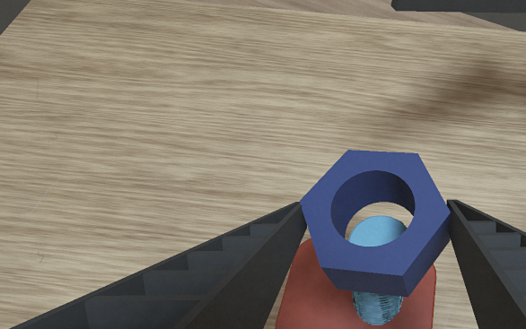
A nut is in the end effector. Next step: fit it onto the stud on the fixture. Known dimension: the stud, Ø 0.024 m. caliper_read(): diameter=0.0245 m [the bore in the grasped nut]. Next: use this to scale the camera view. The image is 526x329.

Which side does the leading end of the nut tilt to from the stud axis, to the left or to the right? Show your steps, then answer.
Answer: Leading end at (381, 235)
20 mm back along its center line: (372, 207)
If it were straight, that would be at (383, 207)
The difference has a component of 10.8 px to the left
At about 3.48 px/mm, that's 10.8 / 3.48 = 3.1 mm
Its top leans asin(3.1 / 20) = 9° that way, so its leading end points to the right
So: right
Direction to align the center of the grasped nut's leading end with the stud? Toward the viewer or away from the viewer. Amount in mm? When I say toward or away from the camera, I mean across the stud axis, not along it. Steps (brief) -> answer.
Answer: Leading end at (381, 235), stud at (380, 244)
Gap along the axis ≈ 8.6 mm
Pushed straight on, it lands at (380, 244)
Its miss has a component of 0.1 px toward the viewer
Scale that way ≈ 2.73 px/mm
Offset = 0.1 / 2.73 = 0.0 mm
So: 0.0 mm
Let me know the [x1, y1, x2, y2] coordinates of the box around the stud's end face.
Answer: [349, 216, 412, 275]
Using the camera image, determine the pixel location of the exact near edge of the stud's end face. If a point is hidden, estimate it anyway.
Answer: (378, 275)
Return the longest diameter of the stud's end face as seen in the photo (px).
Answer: 63 px
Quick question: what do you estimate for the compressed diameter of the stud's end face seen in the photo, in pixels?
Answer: 59 px
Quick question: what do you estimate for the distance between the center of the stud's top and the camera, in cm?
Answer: 14.7 cm
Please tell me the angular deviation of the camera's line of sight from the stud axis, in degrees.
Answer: 22°
